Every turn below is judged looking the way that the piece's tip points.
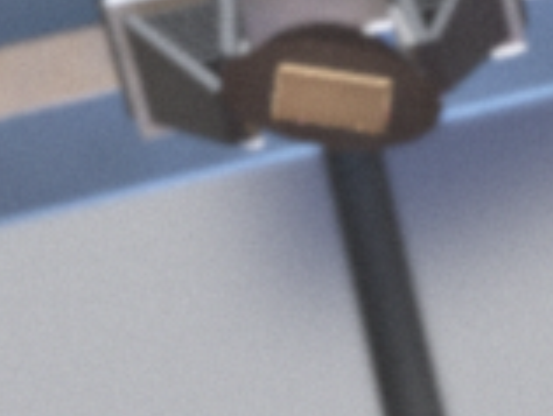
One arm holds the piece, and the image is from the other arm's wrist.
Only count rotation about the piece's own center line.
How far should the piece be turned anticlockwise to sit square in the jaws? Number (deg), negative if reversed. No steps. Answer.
-22

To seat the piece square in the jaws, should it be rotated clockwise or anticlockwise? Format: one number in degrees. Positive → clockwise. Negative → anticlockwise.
+22
